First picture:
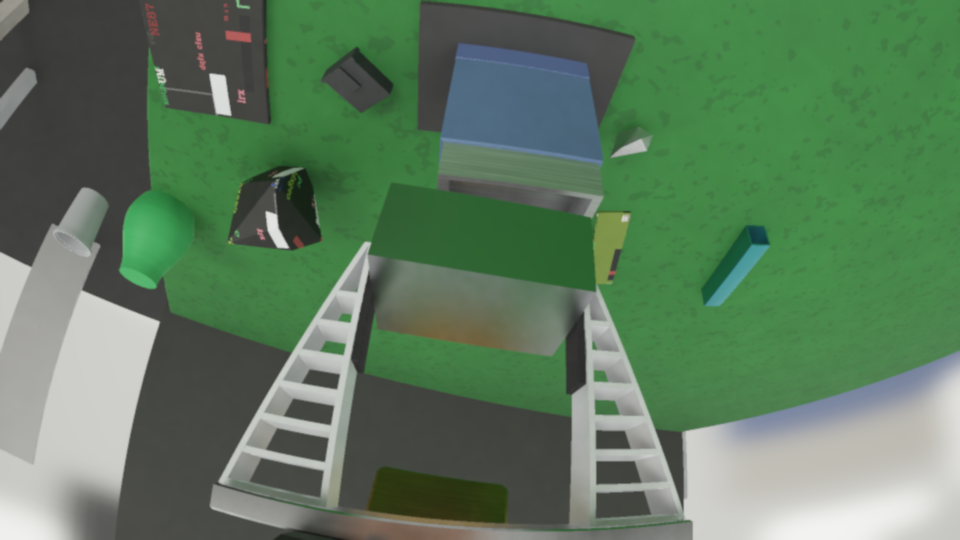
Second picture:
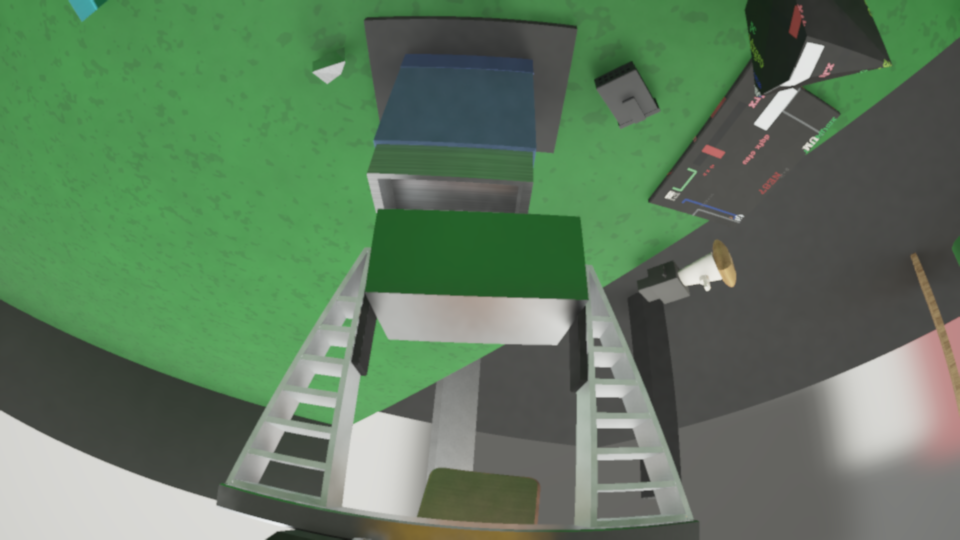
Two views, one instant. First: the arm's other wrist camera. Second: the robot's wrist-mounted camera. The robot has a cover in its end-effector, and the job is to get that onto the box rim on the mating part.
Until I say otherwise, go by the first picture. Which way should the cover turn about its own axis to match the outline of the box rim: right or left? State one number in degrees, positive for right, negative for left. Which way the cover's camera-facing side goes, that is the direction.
-1

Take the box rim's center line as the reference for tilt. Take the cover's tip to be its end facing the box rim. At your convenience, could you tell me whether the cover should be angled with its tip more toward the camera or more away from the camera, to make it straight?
Toward

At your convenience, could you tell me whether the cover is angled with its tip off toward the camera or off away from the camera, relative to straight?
Away

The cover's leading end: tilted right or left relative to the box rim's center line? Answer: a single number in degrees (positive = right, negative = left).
2

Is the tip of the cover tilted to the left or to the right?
The tip is tilted to the right.

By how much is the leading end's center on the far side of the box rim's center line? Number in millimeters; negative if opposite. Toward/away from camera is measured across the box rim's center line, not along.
-2.2
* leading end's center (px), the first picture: (482, 242)
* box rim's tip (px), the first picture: (513, 217)
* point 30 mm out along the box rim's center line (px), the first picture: (510, 307)
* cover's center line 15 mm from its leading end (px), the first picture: (476, 285)
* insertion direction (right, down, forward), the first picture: [0.07, -0.87, 0.48]
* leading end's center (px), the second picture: (476, 246)
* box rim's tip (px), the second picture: (450, 212)
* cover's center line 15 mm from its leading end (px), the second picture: (475, 293)
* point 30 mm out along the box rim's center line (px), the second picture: (438, 299)
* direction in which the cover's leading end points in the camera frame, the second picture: [0.02, -0.90, 0.44]
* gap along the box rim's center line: 11.0 mm
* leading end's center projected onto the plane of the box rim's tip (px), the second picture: (479, 217)
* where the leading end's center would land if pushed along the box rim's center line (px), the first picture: (484, 211)
